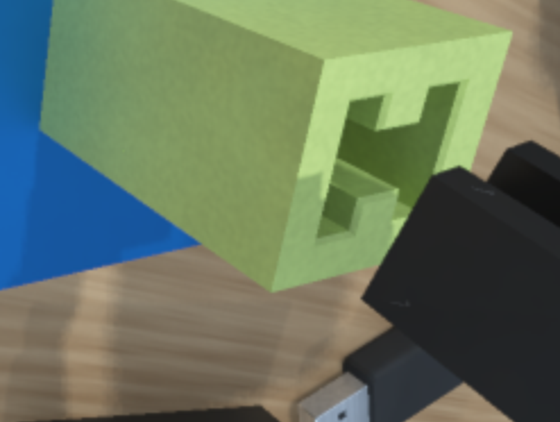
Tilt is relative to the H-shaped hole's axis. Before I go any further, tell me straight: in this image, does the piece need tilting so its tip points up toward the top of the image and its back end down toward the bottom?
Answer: No

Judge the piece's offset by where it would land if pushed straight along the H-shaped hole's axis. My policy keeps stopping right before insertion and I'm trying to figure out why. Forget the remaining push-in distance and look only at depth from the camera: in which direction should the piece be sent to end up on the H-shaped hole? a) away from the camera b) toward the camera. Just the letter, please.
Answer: a

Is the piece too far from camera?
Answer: No

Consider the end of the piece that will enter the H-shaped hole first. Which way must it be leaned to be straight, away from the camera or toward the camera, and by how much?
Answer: Away from the camera, 11°

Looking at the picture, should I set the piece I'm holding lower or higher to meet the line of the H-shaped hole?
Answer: higher
